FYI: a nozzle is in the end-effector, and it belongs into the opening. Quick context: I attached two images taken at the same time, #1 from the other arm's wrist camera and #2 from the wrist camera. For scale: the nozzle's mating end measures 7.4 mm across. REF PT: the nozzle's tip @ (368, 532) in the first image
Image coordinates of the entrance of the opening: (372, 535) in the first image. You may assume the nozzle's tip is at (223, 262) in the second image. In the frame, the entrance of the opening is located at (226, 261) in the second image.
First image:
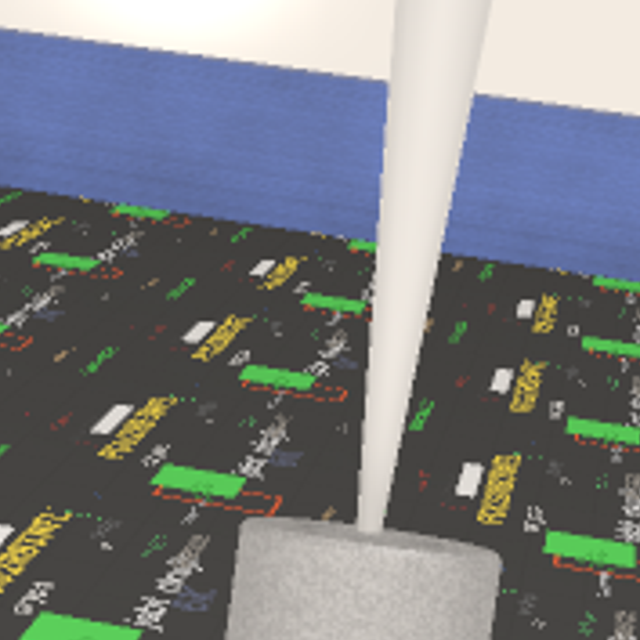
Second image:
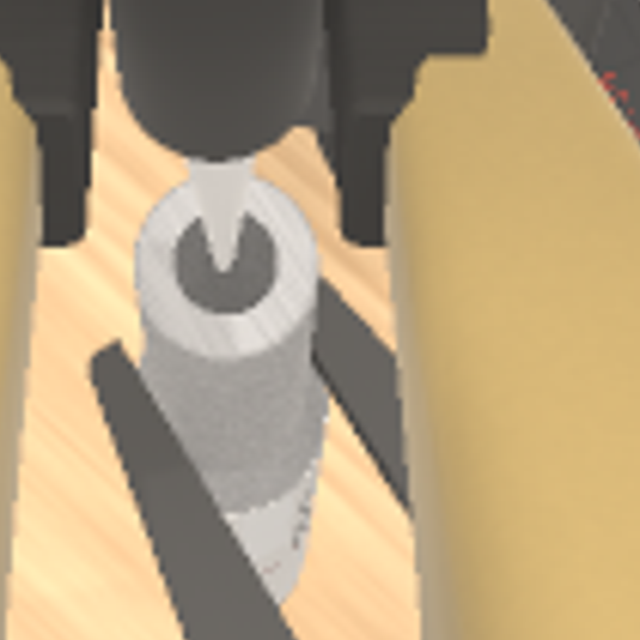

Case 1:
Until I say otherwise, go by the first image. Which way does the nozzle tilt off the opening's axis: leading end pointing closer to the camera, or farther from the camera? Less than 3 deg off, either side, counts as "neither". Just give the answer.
neither
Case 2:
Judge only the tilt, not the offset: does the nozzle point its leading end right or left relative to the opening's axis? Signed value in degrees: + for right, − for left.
0
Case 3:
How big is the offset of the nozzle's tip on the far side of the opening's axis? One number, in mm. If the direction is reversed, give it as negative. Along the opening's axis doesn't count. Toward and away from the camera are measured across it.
0
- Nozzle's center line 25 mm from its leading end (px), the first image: (428, 107)
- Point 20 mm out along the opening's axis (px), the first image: (420, 197)
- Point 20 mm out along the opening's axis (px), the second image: (224, 185)
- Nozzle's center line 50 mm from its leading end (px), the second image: (216, 37)
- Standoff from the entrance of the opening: 0 mm
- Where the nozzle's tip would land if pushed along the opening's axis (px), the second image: (223, 262)
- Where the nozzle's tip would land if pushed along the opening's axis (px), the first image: (368, 534)
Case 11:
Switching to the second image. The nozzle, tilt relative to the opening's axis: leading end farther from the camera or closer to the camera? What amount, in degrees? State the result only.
0 deg
